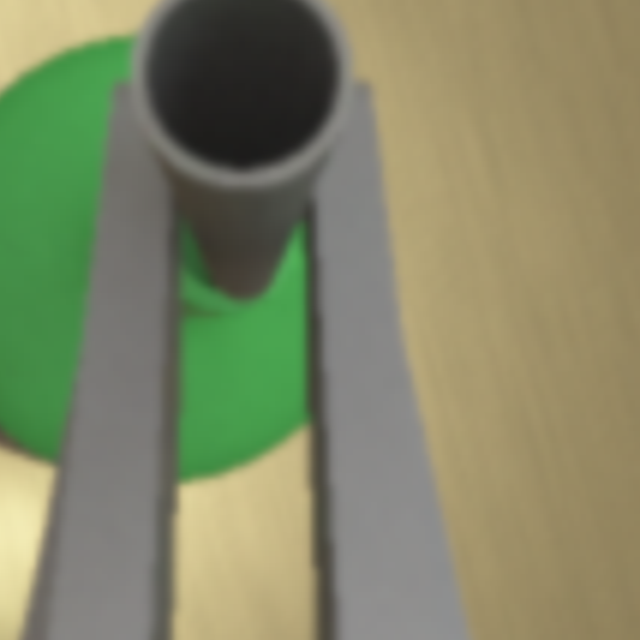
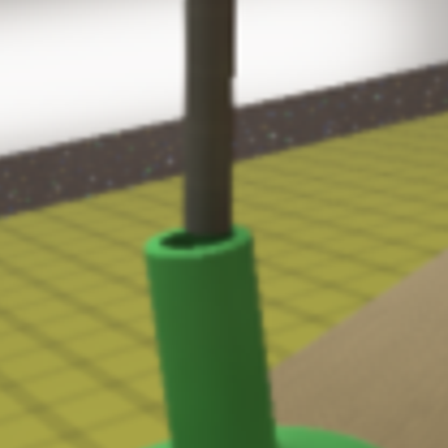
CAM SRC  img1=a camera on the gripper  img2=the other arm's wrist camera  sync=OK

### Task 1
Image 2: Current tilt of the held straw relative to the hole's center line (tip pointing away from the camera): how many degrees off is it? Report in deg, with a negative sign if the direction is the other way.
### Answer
+10
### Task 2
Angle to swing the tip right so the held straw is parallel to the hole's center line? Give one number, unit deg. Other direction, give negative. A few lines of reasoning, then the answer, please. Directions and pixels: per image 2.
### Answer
Tip at (207, 225)
20 mm back along its center line: (209, 83)
If it were straight, that would be at (188, 79)
The difference has a component of 19.9 px right
At about 7.68 px/mm, that's 19.9 / 7.68 = 2.6 mm
Its tail end leans asin(2.6 / 20) = 7° that way, so its tip points left
Final answer: +7
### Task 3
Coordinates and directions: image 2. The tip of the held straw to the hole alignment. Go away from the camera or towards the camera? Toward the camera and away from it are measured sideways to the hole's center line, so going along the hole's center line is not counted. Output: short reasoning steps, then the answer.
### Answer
Image 2: tip at (207, 225), hole at (197, 237)
Image 1: tip at (243, 268), hole at (228, 241)
Let g be the gap along the axis, d the offset away from image 2's camera, and s the offset to the right in image 2
s ≈ 1.5 mm
In image 2 it looks 1.5 mm out along the axis: 0.97 g + 0.26 d = 1.5
In image 1 it looks 3.0 mm across the axis (down is positive): 0.76 d + 0.65 s = 3.0
Solving: g = 0.8 mm, d = 2.7 mm
Final answer: Towards
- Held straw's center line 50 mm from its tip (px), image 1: (243, 246)
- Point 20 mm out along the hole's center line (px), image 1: (274, 230)
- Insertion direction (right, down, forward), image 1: [-0.24, 0.07, 0.97]
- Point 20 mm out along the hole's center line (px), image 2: (178, 89)
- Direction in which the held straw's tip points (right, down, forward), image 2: [-0.02, 0.93, 0.37]
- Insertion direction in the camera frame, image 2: [0.12, 0.97, 0.21]
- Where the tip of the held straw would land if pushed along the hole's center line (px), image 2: (208, 231)
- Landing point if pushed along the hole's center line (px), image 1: (241, 269)
